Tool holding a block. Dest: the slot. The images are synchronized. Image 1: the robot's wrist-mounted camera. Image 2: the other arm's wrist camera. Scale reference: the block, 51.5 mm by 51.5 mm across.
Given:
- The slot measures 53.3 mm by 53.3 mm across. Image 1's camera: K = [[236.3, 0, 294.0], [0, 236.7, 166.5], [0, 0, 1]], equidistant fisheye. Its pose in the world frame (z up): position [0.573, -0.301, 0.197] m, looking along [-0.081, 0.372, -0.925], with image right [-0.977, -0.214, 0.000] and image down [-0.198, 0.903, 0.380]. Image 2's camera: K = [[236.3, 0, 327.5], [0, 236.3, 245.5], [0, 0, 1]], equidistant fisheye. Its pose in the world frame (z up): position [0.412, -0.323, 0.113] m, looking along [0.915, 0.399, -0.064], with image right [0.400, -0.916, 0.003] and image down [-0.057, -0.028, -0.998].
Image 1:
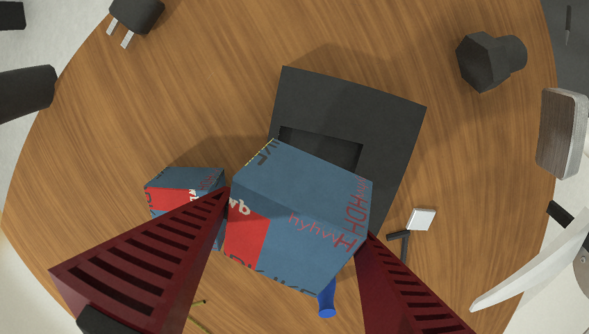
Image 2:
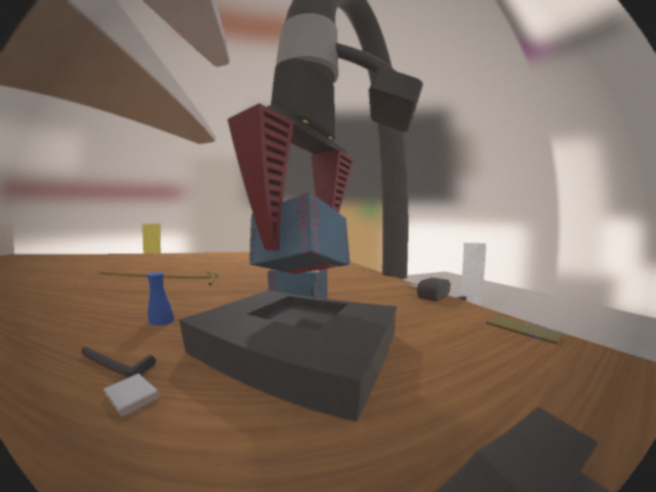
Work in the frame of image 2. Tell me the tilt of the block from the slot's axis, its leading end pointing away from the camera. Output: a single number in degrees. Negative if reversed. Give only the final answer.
-20
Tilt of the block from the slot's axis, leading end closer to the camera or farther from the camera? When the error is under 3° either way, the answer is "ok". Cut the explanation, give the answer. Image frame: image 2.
closer
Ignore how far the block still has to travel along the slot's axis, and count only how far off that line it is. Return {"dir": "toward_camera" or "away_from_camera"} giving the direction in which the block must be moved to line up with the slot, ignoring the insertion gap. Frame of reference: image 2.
{"dir": "toward_camera"}
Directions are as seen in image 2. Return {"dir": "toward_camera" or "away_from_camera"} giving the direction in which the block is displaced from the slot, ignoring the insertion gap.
{"dir": "away_from_camera"}
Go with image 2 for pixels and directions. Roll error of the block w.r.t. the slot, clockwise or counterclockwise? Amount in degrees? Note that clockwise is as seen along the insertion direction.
6° clockwise
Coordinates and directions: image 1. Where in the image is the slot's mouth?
(312, 174)
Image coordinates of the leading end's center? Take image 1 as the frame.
(306, 197)
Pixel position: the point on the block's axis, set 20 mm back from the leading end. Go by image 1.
(294, 222)
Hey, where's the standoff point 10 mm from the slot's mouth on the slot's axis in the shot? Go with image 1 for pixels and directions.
(314, 180)
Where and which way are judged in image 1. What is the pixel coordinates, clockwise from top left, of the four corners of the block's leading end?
(274, 139), (370, 181), (331, 243), (256, 209)
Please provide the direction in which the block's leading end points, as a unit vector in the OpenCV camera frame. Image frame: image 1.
[0.32, -0.48, 0.82]
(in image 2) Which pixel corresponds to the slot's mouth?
(300, 309)
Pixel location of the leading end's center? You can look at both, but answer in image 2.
(301, 265)
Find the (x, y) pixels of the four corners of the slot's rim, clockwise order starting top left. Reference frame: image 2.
(245, 313), (288, 295), (348, 303), (317, 330)
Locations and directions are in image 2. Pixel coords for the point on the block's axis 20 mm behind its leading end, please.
(300, 238)
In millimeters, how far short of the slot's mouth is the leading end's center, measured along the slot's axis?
31 mm
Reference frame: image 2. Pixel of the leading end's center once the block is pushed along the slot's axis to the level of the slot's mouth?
(302, 307)
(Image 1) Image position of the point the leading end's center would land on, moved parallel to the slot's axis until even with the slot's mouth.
(304, 174)
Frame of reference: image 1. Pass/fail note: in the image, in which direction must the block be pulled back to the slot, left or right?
Right
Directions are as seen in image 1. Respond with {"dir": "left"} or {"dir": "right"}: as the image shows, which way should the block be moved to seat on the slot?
{"dir": "right"}
